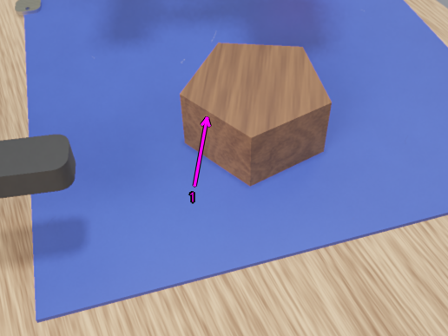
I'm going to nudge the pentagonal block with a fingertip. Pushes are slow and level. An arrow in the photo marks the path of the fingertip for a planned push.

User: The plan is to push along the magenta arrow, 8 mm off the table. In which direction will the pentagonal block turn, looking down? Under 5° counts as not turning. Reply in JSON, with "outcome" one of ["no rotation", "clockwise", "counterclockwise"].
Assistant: {"outcome": "clockwise"}
